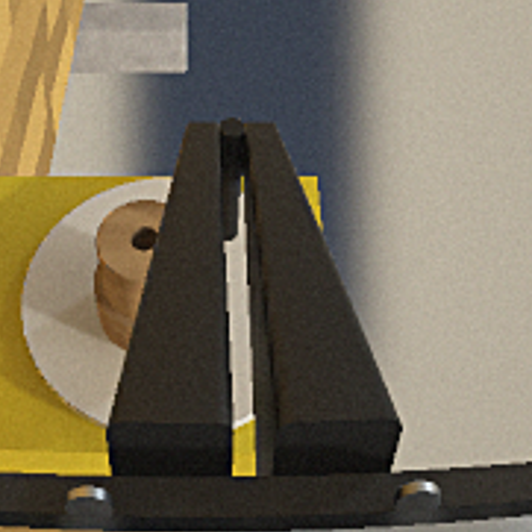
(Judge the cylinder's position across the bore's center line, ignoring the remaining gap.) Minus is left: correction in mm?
-16 mm
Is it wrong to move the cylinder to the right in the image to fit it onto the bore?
Yes
